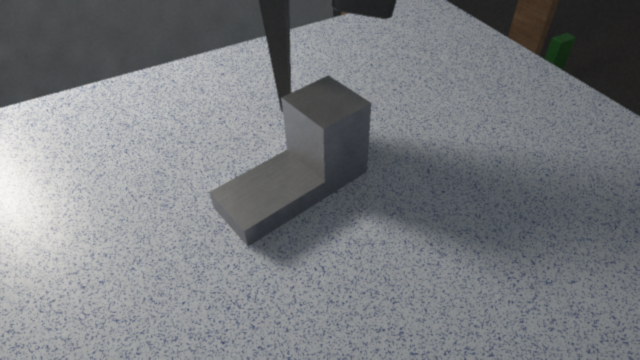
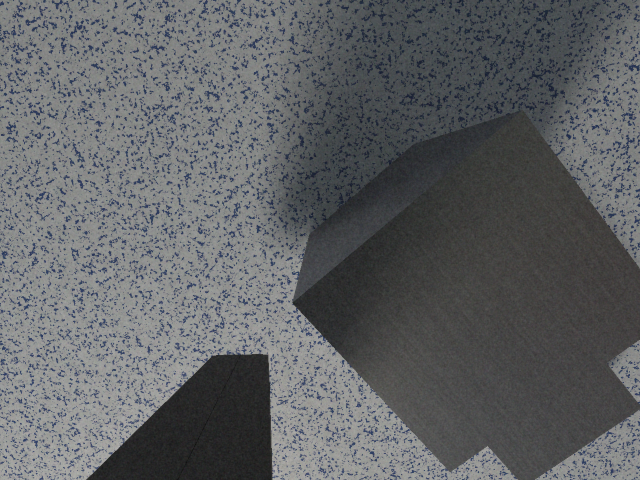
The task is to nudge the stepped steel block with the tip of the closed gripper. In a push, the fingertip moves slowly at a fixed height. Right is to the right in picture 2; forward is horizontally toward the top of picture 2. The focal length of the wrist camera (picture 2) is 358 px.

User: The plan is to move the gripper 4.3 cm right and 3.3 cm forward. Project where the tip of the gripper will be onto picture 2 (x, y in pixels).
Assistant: (387, 256)

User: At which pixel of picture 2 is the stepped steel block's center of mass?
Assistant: (455, 297)

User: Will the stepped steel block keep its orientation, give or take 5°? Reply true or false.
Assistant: false

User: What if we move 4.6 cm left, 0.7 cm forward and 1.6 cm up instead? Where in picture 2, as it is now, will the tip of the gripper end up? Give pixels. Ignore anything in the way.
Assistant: (45, 370)

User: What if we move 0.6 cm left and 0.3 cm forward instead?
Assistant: (221, 354)
